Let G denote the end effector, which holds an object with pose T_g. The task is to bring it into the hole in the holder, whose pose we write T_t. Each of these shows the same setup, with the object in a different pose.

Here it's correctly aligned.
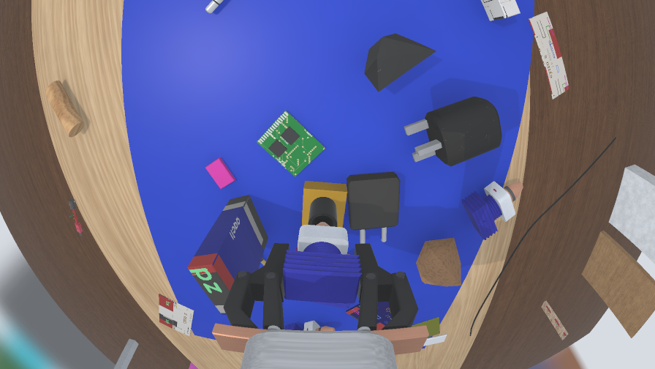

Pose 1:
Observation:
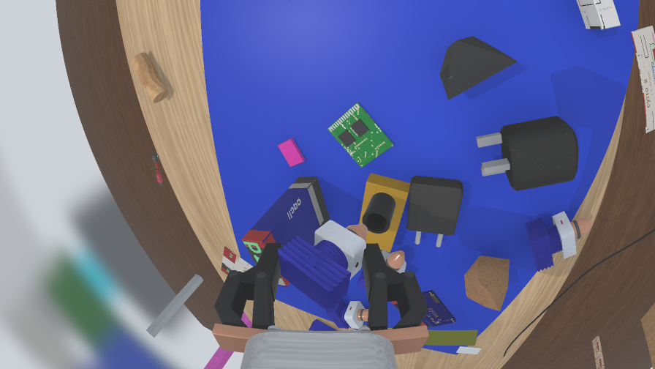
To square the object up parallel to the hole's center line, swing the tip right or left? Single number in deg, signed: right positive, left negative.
-18
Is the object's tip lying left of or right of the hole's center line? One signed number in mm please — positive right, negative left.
-6
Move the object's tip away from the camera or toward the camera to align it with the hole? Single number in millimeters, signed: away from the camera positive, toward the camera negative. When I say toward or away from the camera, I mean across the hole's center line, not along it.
2
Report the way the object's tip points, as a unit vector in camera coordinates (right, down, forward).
[0.65, -0.40, 0.65]

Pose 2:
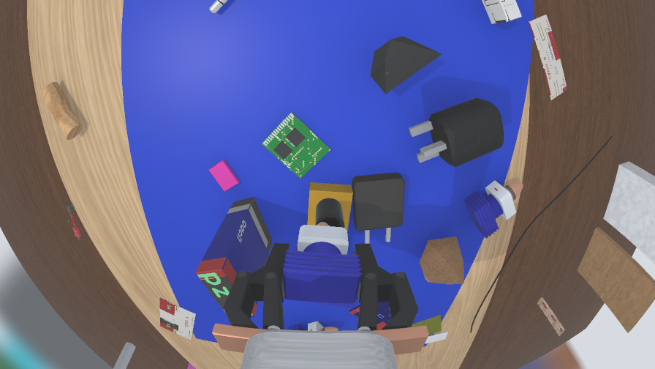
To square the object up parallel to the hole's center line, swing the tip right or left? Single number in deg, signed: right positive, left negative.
-1
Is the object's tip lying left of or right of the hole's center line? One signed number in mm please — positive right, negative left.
-5
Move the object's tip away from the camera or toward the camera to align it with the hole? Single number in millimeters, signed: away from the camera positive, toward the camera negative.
1
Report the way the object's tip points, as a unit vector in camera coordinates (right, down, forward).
[0.00, -0.42, 0.91]

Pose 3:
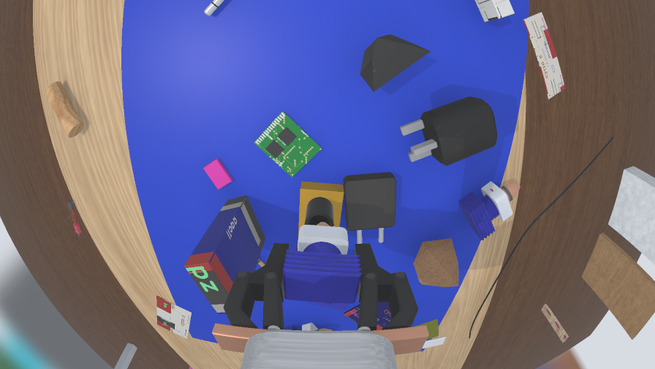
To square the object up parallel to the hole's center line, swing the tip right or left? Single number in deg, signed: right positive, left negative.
0
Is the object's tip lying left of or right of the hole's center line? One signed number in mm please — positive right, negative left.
2
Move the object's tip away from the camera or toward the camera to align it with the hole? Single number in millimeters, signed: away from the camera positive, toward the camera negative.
0
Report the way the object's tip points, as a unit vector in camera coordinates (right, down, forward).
[0.00, -0.42, 0.91]
